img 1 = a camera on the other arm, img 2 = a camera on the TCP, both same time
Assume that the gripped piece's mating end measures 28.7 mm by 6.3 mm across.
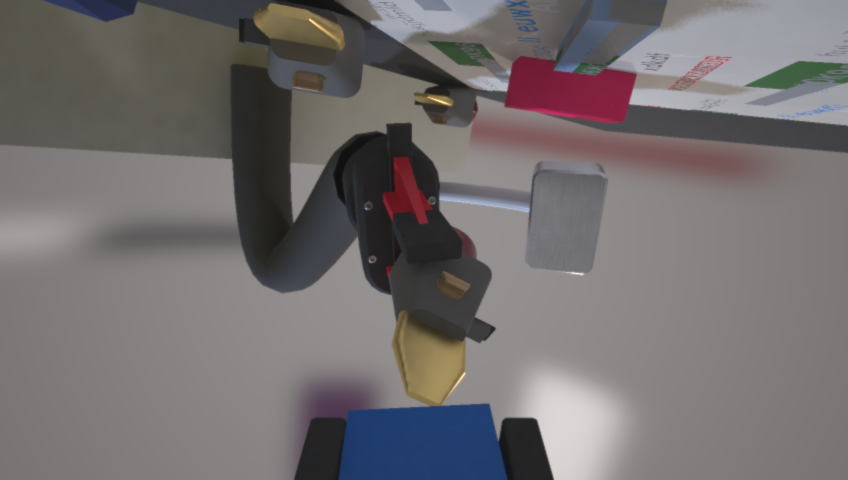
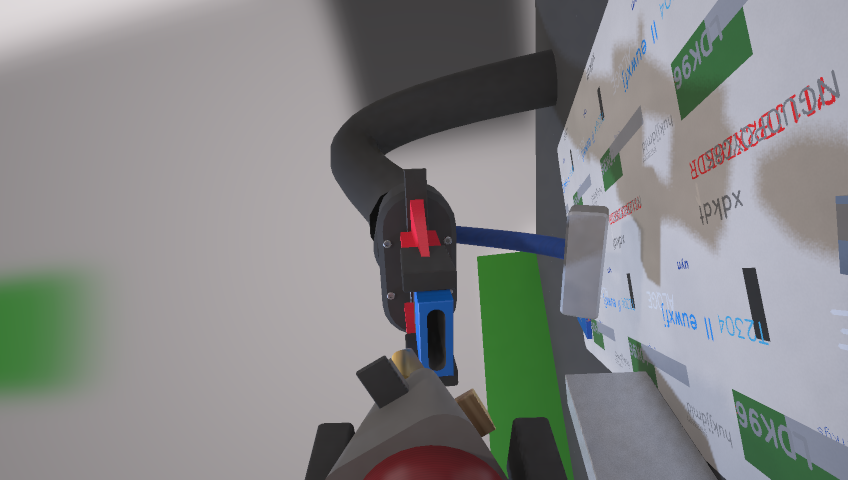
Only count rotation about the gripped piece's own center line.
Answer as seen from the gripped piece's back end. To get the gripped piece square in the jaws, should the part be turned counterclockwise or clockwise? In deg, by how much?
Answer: Clockwise, 28°
